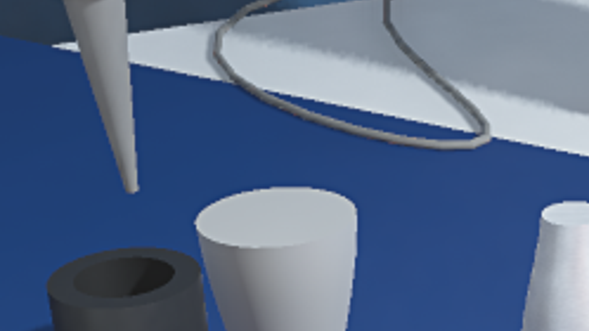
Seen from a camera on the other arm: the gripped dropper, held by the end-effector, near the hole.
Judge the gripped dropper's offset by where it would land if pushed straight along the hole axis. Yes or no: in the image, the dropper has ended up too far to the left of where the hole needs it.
No
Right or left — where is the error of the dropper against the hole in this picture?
Right
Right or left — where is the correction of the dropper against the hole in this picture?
Left
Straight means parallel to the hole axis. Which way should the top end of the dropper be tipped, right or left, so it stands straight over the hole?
It should be tipped right.
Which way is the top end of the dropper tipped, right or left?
It's tipped left.
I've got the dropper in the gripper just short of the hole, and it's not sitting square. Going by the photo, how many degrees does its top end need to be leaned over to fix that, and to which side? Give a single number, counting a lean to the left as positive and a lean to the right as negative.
-3°
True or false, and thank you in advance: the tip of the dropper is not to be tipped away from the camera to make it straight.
True
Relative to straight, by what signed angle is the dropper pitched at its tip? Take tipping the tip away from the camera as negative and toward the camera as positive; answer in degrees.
-4°
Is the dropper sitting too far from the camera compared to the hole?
Yes
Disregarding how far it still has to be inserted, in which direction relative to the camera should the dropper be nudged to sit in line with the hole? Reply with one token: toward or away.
toward
